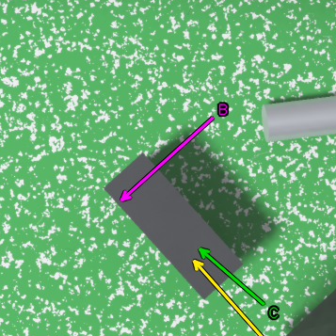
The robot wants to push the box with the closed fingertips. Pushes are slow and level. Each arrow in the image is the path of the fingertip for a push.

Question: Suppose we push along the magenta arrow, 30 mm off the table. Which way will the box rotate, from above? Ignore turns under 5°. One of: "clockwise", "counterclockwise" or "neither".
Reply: counterclockwise
